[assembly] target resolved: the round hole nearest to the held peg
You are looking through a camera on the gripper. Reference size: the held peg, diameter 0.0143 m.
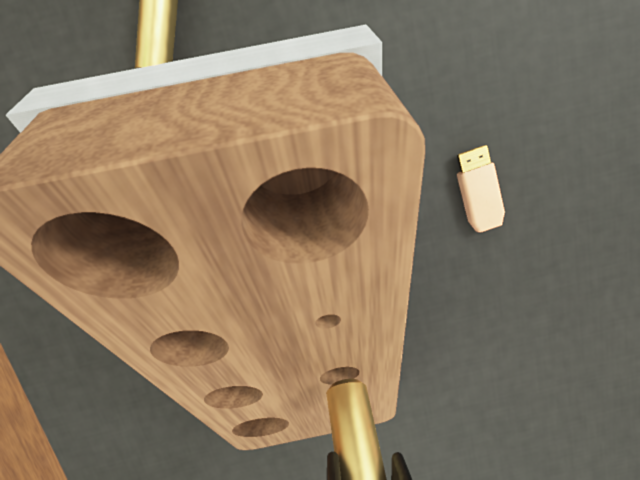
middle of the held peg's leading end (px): (345, 384)
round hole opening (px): (339, 375)
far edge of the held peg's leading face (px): (346, 389)
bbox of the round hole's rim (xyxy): [319, 366, 359, 384]
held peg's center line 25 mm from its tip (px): (360, 468)
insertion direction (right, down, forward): [-0.15, -0.71, 0.69]
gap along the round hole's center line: 3.2 mm
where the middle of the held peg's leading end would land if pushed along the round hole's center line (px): (343, 375)
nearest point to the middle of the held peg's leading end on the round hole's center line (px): (341, 384)
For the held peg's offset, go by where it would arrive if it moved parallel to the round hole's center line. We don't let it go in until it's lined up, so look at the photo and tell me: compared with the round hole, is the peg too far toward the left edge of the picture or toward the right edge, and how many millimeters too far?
Toward the right edge, 1.4 mm
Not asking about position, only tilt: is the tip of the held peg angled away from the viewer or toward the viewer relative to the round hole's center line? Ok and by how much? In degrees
toward, 2°
